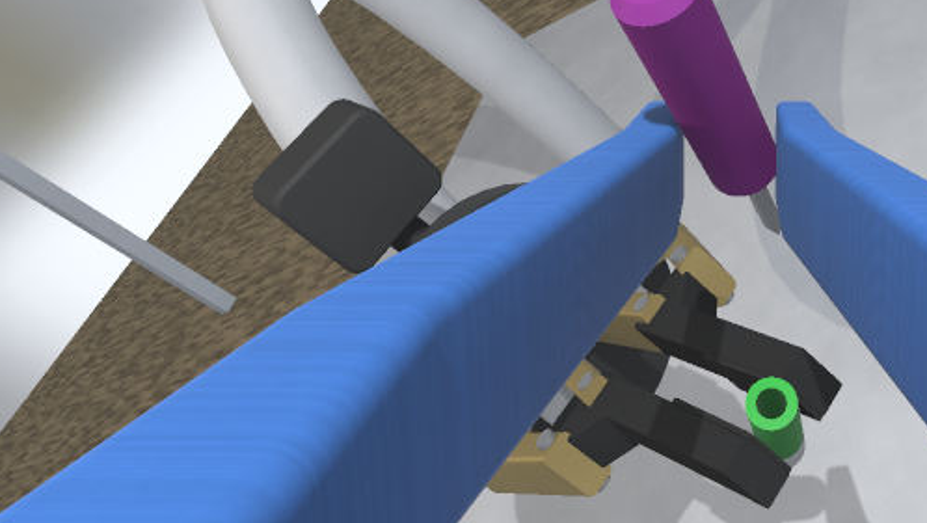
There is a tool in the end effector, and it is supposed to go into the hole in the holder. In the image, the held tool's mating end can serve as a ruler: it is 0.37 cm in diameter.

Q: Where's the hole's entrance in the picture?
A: [771, 403]
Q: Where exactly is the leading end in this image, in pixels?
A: [778, 233]
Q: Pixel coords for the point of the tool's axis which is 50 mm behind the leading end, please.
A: [704, 86]
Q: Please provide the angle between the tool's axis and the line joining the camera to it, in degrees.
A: 29 degrees
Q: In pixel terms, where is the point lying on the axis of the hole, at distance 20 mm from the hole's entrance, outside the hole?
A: [761, 361]
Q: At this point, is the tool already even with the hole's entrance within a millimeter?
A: yes
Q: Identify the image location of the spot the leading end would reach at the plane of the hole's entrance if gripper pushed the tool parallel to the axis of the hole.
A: [778, 234]
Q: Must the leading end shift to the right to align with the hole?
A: no
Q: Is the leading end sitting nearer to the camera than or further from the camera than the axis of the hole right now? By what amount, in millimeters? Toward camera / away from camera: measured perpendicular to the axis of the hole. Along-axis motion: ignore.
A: further, 31.8 mm
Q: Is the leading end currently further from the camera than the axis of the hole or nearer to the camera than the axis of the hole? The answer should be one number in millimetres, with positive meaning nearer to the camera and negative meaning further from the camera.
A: -31.8
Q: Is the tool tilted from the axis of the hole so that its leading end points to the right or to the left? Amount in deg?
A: right, 9 degrees
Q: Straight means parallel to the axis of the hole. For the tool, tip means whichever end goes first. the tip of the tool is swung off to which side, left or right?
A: right
